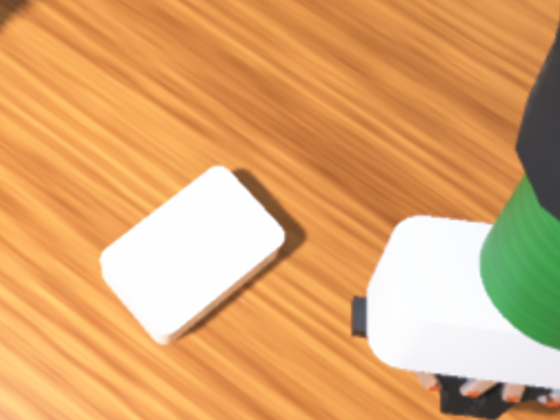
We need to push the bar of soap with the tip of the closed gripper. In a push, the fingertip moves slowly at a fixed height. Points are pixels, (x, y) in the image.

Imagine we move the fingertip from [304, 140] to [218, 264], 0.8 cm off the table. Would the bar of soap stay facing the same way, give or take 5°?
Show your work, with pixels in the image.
In the image, it goes mostly down.
The center of mass is at [191, 254].
The push's line passes right of the center of mass.
Pushing down, right of the center of mass, turns it clockwise.
Answer: No.
